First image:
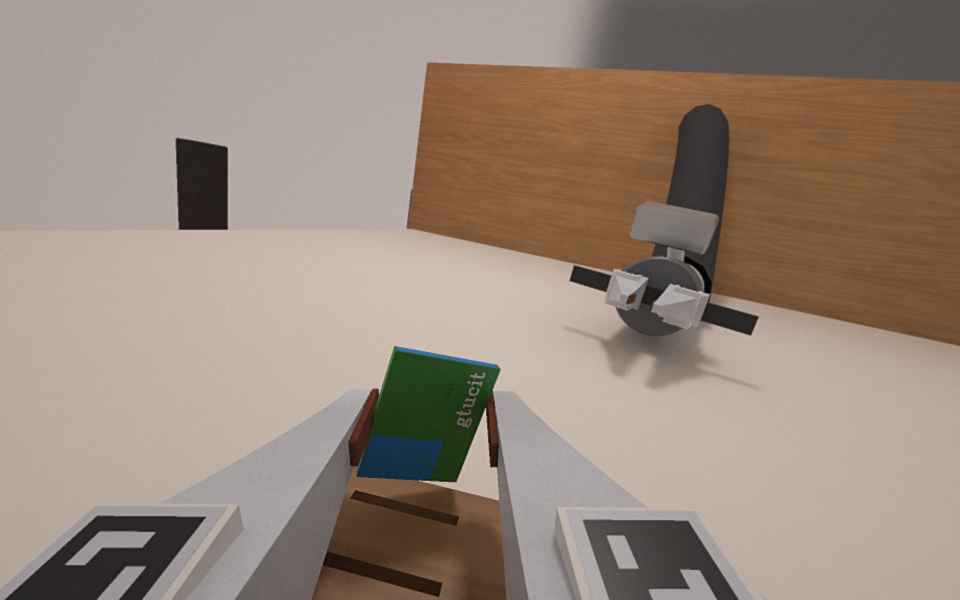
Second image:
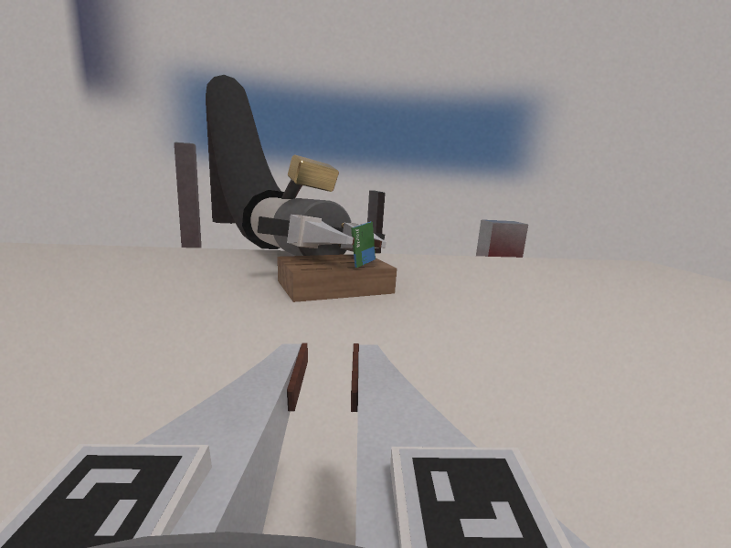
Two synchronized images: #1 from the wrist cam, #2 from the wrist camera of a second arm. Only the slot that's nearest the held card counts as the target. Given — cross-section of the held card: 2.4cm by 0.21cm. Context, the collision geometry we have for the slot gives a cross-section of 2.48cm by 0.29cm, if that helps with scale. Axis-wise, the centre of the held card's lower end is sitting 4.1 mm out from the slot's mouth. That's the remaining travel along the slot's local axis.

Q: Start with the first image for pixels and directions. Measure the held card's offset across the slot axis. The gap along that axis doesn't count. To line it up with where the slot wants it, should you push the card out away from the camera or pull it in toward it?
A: Pull in

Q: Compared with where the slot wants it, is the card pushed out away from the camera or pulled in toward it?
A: Pushed out

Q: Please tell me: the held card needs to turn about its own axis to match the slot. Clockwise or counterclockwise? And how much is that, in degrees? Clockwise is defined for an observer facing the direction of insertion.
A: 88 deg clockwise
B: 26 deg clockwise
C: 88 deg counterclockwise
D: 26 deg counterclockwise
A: B

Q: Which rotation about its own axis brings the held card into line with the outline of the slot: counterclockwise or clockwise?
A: clockwise

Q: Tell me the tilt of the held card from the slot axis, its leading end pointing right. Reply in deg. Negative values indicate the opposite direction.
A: -10

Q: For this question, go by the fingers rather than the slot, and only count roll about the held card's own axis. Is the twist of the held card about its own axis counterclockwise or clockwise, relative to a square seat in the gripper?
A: counterclockwise
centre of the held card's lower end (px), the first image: (407, 477)
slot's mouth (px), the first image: (404, 507)
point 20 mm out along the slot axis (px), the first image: (415, 430)
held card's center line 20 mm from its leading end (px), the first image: (433, 405)
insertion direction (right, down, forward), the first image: [-0.16, 0.95, 0.27]
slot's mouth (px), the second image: (361, 267)
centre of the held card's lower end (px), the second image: (365, 263)
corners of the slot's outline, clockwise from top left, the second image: (346, 267), (374, 266), (375, 266), (348, 268)
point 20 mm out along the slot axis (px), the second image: (363, 243)
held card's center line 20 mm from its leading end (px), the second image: (363, 239)
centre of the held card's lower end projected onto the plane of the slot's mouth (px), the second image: (365, 268)
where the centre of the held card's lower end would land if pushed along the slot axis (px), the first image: (405, 491)

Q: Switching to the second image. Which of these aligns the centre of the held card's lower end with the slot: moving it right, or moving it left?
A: left

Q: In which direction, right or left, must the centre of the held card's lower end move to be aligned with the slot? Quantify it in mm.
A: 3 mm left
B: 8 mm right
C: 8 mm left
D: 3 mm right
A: A

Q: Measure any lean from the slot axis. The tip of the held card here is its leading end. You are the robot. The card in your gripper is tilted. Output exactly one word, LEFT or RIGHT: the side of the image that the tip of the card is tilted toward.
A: RIGHT

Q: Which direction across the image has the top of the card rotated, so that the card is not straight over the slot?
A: Left
